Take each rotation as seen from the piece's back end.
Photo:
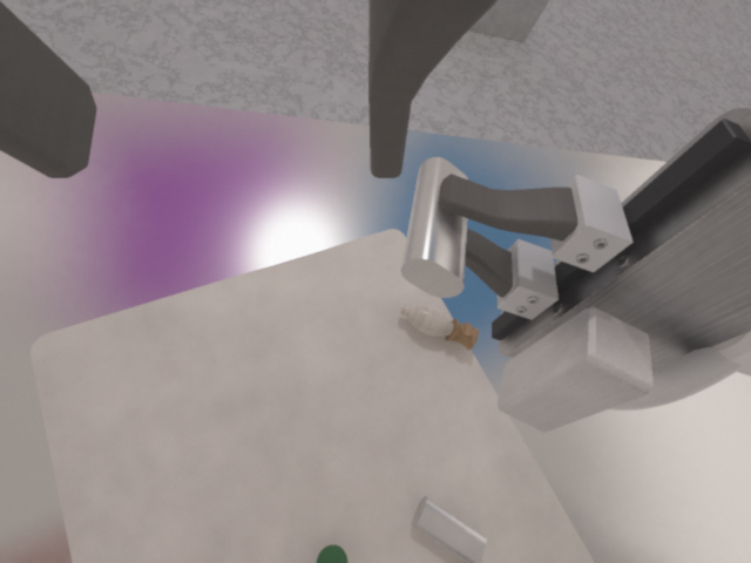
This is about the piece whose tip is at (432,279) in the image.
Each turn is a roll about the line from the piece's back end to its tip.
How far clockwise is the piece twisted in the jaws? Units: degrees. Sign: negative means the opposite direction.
-19
